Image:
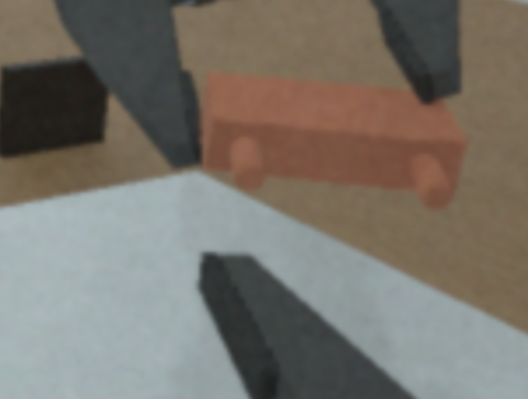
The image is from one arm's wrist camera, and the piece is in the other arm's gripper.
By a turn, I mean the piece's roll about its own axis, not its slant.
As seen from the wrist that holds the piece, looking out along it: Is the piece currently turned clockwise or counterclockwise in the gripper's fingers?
counterclockwise
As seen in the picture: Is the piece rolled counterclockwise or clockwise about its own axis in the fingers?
clockwise
